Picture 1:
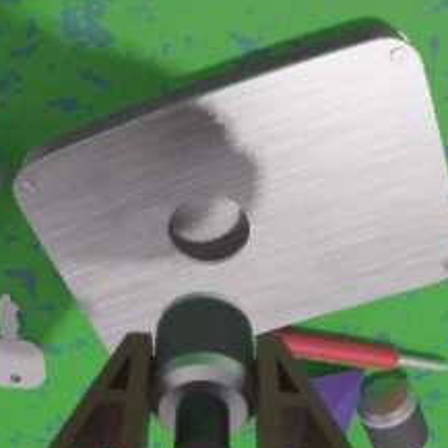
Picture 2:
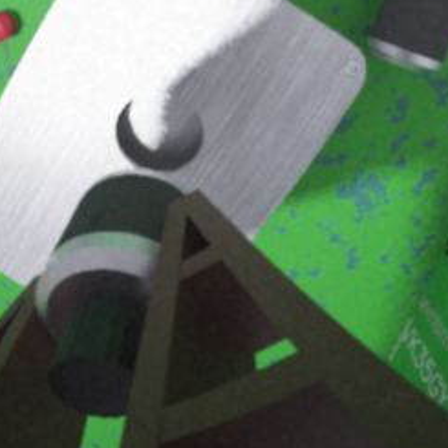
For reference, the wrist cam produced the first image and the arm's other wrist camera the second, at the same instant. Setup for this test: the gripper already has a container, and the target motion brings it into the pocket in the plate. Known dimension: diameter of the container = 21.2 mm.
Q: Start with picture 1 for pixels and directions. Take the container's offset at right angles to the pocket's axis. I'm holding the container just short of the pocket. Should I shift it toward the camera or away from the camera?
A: I should shift it away from the camera.
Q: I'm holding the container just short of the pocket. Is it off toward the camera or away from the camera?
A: It's off toward the camera.
